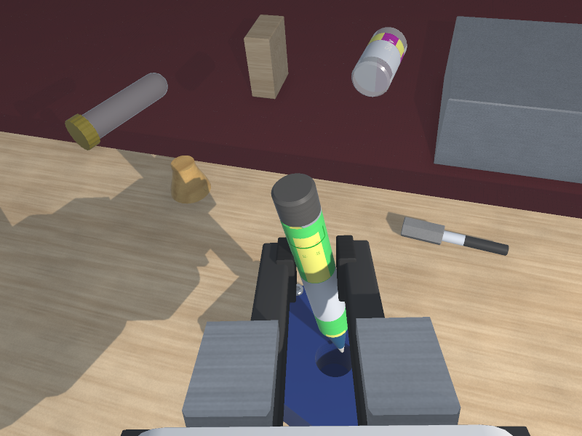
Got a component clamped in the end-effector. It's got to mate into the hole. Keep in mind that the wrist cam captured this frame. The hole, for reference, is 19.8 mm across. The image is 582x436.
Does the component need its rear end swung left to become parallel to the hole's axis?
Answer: no
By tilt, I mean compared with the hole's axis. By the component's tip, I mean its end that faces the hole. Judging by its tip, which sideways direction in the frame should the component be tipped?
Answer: Left
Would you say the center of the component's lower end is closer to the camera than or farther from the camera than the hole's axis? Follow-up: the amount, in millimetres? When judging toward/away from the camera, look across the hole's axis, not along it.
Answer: farther, 2.8 mm
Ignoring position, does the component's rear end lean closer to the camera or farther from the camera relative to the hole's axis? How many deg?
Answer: closer, 1°
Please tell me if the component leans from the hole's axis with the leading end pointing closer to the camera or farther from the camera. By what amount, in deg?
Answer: farther, 1°
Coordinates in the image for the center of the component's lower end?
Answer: (342, 351)
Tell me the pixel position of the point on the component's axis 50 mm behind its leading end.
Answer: (326, 300)
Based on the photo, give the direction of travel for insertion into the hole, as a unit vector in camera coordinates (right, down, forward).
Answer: [0.06, 0.66, 0.75]
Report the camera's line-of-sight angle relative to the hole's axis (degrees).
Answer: 24°
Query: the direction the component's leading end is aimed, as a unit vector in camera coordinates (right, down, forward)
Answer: [0.21, 0.64, 0.74]
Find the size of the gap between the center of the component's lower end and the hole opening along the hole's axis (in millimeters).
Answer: 2.2 mm
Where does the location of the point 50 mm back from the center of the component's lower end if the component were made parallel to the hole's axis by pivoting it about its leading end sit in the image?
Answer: (344, 299)
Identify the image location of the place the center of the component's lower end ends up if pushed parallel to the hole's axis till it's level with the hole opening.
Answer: (342, 353)
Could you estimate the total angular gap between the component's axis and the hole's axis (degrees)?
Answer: 8°
